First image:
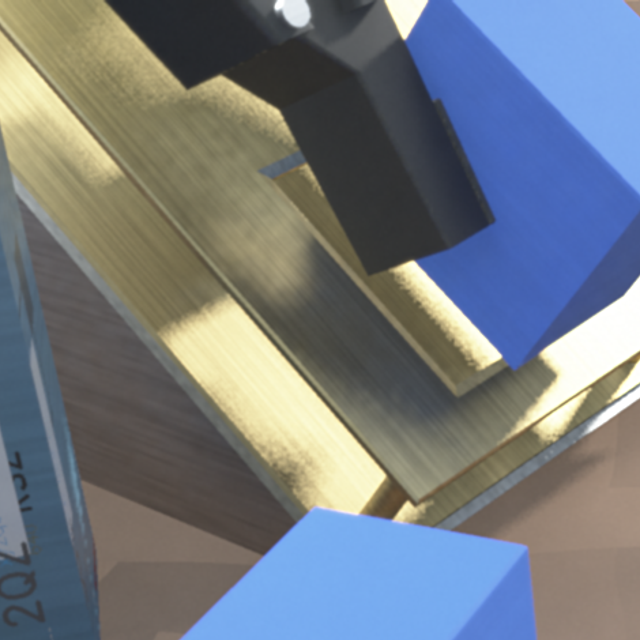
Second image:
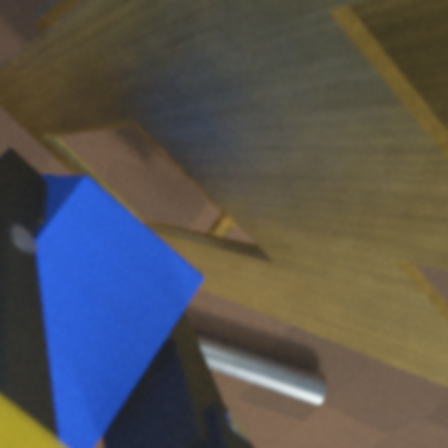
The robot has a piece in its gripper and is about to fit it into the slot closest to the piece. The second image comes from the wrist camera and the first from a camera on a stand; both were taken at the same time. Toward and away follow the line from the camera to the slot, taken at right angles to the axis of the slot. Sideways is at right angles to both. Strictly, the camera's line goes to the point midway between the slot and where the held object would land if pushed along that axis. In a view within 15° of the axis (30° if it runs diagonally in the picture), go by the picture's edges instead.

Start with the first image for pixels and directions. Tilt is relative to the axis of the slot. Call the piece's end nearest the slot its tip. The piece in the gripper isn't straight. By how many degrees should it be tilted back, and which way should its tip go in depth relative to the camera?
2°, tip away from the camera
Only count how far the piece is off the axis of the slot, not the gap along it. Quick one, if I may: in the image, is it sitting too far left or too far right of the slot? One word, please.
right
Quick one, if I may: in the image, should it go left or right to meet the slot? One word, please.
left
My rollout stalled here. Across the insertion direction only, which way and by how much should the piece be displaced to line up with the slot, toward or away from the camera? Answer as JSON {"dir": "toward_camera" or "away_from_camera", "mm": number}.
{"dir": "away_from_camera", "mm": 2.0}
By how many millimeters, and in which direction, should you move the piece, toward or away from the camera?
2.0 mm away from the camera
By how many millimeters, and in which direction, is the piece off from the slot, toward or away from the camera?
2.0 mm toward the camera
